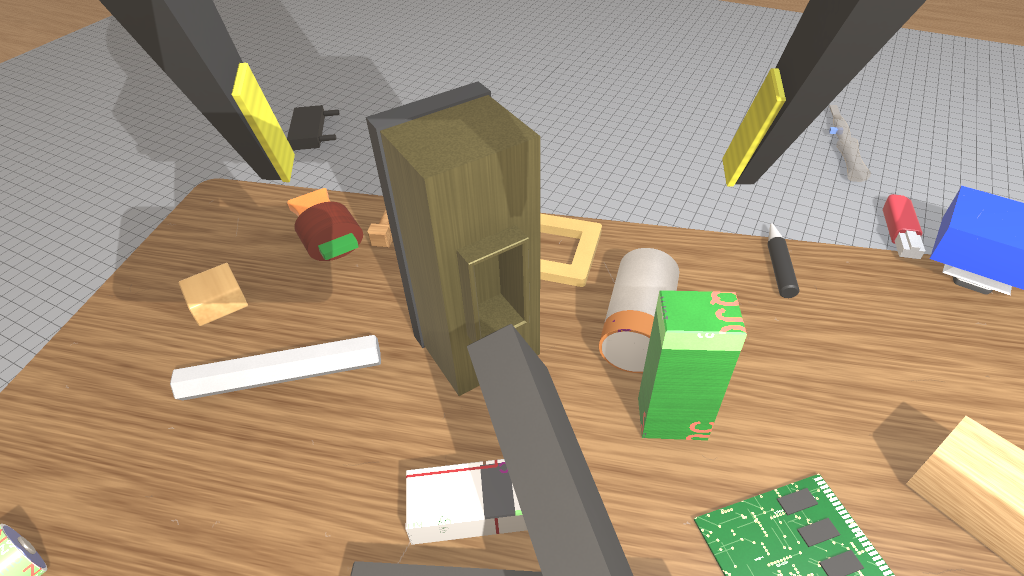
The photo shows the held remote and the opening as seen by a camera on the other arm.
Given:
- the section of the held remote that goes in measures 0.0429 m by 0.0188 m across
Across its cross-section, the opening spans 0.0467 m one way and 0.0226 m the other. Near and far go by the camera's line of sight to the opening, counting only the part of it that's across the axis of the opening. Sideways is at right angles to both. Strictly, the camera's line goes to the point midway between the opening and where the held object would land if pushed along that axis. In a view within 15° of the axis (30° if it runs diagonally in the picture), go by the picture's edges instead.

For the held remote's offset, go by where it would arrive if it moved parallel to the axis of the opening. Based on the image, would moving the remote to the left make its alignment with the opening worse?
Yes

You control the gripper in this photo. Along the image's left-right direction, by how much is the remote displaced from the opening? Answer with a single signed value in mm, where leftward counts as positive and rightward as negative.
+13.6 mm

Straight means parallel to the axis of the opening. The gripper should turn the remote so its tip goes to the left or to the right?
So the tip goes to the left.

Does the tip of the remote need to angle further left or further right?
Further left

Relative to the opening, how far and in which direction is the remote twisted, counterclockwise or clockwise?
It's twisted 23° counterclockwise.
